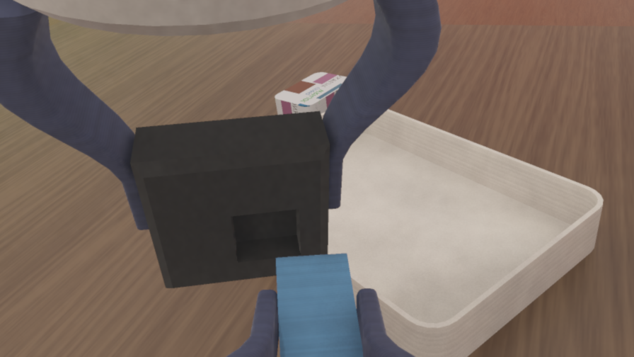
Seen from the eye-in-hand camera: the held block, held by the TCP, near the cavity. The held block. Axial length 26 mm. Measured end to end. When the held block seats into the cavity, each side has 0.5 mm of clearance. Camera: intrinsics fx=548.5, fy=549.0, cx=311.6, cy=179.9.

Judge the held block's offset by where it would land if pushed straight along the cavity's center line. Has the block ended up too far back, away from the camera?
No
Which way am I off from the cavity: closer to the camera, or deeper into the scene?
Closer to the camera.
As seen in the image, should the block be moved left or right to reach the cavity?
Left
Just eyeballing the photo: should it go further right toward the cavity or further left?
It should go further left.
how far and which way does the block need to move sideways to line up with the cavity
8.8 mm left
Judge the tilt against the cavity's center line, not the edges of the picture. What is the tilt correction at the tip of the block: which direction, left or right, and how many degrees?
Left, 4°
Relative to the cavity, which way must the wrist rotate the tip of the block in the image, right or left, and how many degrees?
Left, 4 degrees
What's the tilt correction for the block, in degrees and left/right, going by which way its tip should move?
4° left
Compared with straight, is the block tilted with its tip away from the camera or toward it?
It's tilted with its tip toward the camera.
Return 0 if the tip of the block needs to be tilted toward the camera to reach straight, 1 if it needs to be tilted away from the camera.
1
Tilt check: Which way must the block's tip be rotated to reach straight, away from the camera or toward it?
The tip must be rotated 3° away from the camera.
